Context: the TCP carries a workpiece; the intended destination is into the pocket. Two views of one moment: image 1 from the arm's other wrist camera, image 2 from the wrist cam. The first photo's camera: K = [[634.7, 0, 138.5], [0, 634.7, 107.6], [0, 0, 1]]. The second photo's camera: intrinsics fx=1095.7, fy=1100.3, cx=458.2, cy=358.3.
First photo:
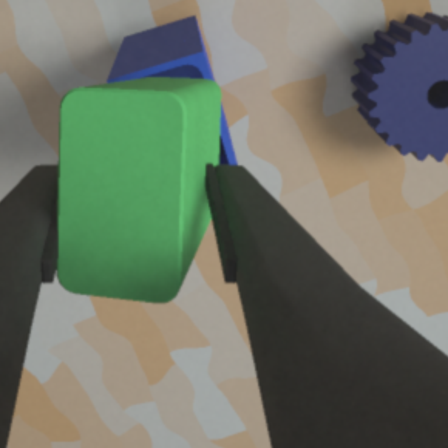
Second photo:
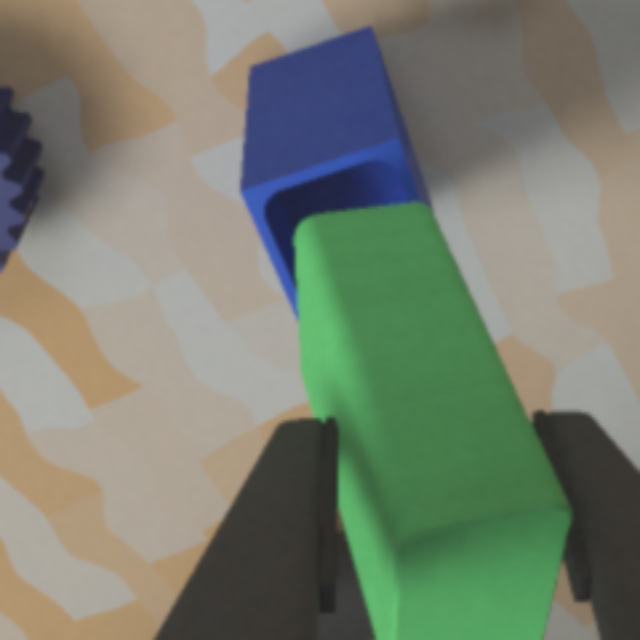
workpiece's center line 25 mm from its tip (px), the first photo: [157, 163]
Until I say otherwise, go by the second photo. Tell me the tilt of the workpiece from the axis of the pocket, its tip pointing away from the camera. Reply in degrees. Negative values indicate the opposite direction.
-13
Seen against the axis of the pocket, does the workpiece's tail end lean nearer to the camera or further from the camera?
further
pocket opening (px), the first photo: [176, 135]
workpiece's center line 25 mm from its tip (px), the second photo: [405, 410]
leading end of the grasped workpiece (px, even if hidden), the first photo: [177, 146]
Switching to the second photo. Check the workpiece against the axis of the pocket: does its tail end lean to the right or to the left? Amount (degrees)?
9 degrees right
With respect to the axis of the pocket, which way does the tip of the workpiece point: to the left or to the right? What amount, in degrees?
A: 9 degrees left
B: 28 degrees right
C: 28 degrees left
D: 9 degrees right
A
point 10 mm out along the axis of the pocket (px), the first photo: [176, 149]
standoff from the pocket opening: 0.81 cm
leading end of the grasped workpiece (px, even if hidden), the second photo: [363, 295]
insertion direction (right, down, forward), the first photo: [0.05, -0.29, 0.95]
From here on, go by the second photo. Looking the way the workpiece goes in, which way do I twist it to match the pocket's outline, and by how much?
Counterclockwise, 18°
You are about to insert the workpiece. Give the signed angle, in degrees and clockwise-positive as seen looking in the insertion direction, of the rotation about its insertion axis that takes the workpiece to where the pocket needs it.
-18°
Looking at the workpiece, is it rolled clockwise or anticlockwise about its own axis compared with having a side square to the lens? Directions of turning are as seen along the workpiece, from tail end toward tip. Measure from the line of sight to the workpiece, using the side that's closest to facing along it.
clockwise
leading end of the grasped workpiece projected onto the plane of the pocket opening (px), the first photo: [176, 136]
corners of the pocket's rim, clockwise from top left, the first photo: [115, 85], [198, 60], [235, 184], [156, 205]
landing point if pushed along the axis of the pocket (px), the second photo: [360, 271]
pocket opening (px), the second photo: [361, 271]
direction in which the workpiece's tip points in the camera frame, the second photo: [-0.29, -0.68, 0.67]
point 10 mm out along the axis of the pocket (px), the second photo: [365, 302]
